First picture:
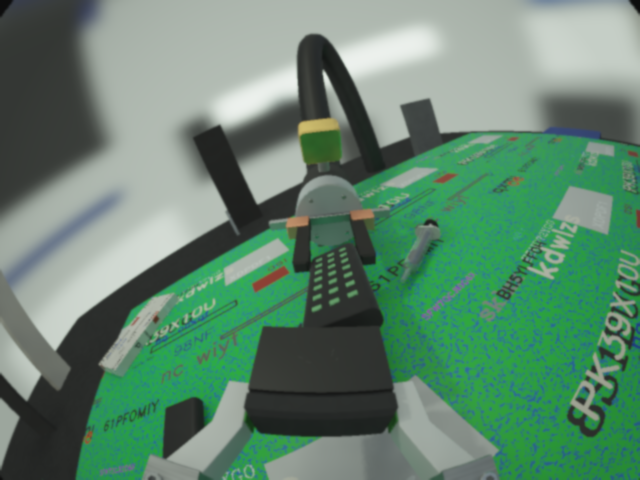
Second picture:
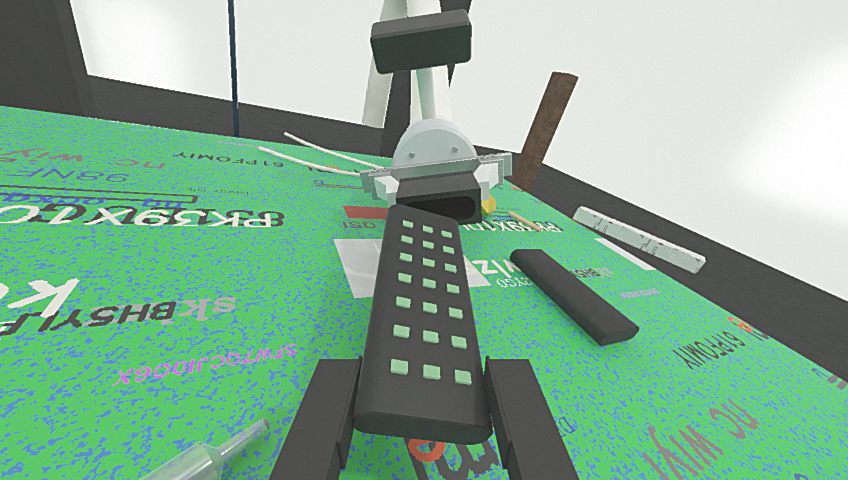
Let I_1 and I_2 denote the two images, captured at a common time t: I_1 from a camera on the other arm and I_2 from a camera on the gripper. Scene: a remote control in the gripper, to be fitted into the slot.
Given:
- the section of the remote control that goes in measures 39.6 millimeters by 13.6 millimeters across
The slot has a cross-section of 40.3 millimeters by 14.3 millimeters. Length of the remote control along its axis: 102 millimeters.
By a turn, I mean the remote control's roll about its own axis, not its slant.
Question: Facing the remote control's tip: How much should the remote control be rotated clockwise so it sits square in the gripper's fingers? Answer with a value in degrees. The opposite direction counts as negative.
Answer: +18.1
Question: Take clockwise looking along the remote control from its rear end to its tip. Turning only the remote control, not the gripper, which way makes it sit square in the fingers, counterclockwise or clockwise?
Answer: Counterclockwise
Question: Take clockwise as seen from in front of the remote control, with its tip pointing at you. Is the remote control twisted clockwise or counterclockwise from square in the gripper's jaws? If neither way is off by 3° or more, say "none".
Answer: Counterclockwise
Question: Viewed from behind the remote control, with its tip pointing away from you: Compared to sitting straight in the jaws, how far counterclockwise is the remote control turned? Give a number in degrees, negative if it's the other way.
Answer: -18.1
